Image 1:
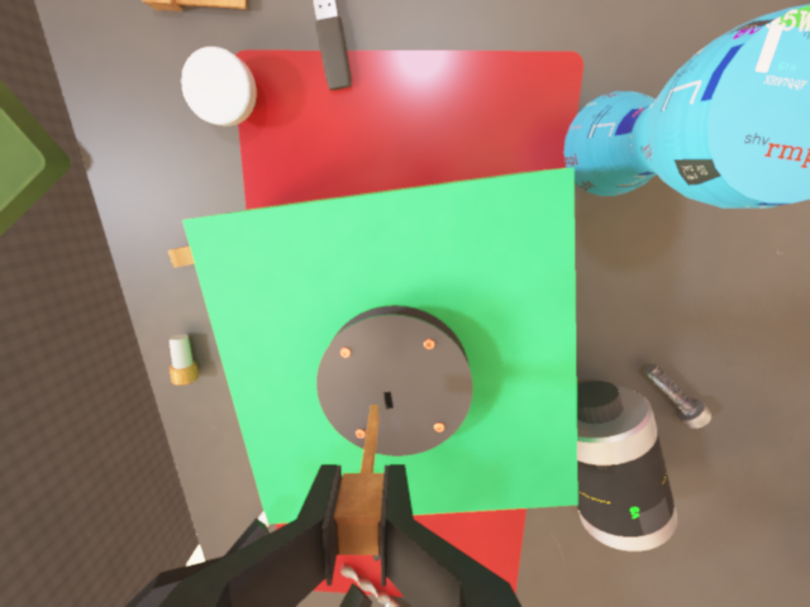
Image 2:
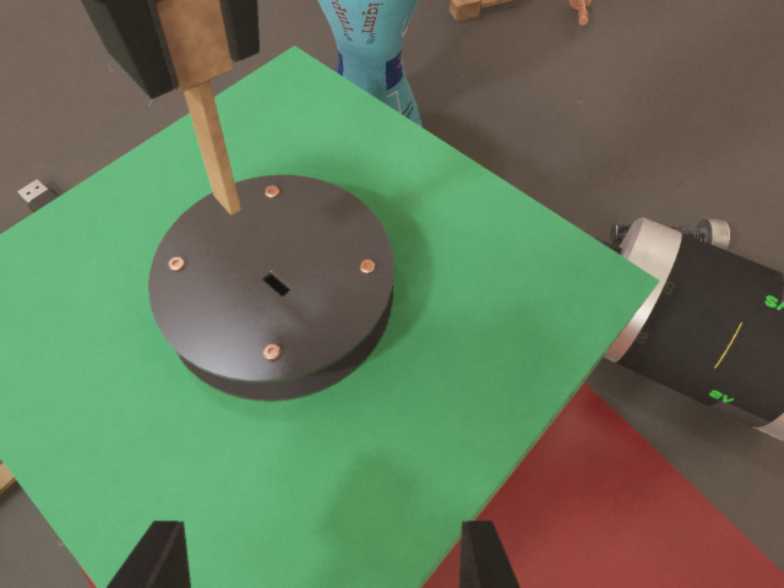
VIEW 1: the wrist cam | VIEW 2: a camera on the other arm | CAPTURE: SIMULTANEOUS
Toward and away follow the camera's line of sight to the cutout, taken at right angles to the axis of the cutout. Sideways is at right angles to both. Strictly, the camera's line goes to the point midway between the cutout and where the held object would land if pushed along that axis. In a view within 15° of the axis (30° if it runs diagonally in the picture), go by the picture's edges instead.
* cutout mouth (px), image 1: (388, 400)
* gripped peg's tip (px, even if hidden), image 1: (374, 413)
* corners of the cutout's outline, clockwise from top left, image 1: (383, 392), (390, 391), (393, 408), (386, 409)
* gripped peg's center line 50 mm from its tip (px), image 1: (361, 513)
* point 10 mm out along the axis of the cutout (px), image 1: (386, 412)
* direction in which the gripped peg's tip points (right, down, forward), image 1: [0.00, -0.28, 0.96]
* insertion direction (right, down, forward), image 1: [0.05, -0.29, 0.96]
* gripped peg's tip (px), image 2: (227, 203)
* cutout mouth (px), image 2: (276, 283)
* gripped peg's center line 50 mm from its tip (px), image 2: (180, 24)
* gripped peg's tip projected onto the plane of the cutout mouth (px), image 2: (248, 264)
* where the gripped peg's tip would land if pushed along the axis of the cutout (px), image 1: (382, 379)
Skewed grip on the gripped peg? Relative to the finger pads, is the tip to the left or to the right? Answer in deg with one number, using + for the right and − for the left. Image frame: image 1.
0
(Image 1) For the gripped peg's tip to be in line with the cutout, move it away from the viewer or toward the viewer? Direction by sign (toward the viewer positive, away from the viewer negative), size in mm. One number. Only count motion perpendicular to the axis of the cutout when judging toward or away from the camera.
-10.1
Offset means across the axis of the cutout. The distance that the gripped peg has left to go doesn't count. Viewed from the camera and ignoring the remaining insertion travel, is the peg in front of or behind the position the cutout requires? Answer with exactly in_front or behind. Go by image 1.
in_front
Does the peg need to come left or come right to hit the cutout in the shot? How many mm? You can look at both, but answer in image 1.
Right, 4.6 mm
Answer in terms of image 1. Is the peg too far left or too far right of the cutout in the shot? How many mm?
Left, 4.6 mm
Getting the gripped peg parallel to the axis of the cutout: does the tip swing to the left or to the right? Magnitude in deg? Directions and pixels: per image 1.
right, 3°
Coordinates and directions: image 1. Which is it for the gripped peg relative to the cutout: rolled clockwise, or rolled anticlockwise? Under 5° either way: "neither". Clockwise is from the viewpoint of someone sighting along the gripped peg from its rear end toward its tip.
clockwise
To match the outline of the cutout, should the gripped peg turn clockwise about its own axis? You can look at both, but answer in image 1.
no
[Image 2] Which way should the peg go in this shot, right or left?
It should go right.
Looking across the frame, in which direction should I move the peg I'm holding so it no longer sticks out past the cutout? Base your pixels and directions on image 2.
To the right.
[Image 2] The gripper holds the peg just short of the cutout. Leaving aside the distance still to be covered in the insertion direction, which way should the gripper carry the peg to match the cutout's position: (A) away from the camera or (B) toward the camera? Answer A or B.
B
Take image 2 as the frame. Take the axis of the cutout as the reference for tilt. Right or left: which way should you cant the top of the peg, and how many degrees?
Left, 3 degrees
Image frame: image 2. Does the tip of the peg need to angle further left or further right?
Further right
